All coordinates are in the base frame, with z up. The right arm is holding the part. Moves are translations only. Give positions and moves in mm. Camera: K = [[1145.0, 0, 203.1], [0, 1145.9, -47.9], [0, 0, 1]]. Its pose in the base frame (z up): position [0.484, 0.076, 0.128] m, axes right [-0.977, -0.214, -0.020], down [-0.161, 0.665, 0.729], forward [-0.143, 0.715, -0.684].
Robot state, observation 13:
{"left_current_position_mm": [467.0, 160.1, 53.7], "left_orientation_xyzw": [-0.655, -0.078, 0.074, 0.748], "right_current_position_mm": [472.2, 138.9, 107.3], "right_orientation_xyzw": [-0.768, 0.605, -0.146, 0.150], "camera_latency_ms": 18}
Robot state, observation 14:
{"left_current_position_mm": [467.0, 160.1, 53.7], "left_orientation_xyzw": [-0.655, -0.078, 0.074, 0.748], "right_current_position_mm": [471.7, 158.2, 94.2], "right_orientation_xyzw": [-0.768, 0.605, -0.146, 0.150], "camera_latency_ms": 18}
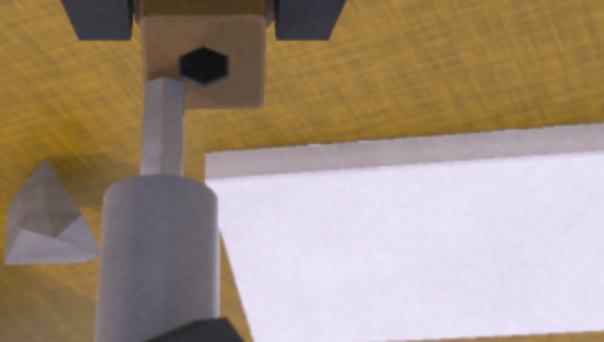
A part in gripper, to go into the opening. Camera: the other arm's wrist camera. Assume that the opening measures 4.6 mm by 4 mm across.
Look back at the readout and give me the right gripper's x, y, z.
[471.7, 158.2, 94.2]
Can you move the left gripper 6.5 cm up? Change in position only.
[0.0, 0.0, 65.0]
